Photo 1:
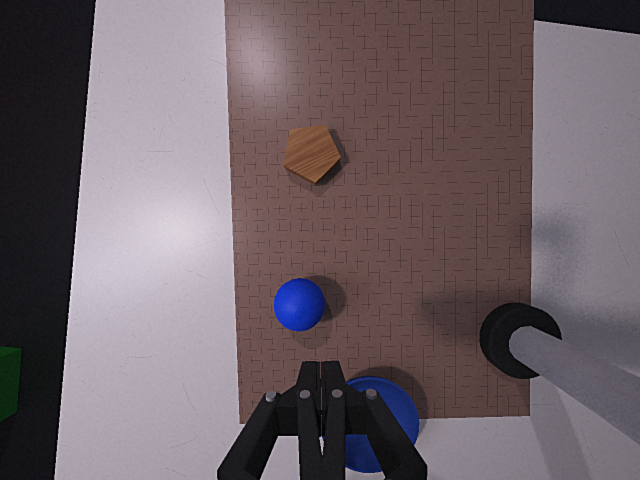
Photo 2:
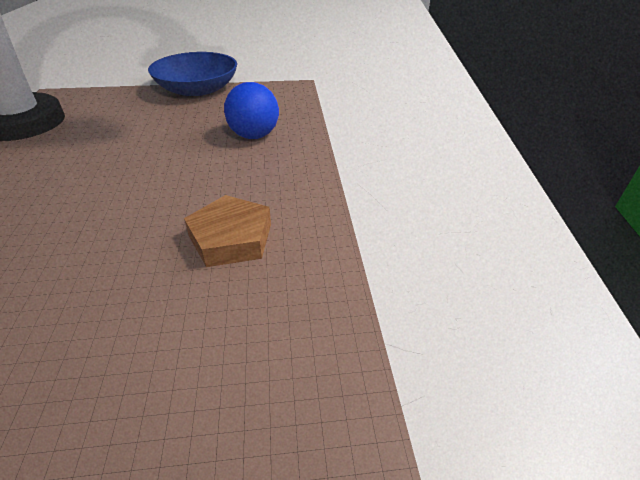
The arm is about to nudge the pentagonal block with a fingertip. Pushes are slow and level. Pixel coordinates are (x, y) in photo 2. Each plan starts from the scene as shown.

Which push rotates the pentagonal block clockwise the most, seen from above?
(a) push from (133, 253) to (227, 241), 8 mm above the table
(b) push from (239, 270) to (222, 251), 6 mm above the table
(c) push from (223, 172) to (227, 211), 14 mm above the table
(b)

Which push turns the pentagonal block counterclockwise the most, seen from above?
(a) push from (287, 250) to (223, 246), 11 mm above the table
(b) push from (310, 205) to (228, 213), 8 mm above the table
(b)
